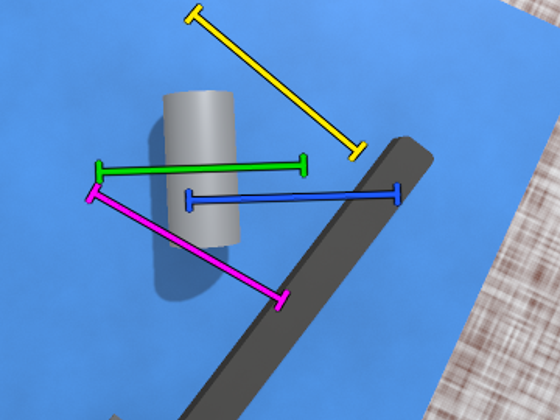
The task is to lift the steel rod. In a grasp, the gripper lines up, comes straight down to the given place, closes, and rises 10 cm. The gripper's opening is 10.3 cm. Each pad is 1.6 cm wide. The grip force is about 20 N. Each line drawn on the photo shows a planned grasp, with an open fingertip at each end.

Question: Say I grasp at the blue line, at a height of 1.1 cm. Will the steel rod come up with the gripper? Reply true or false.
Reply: false
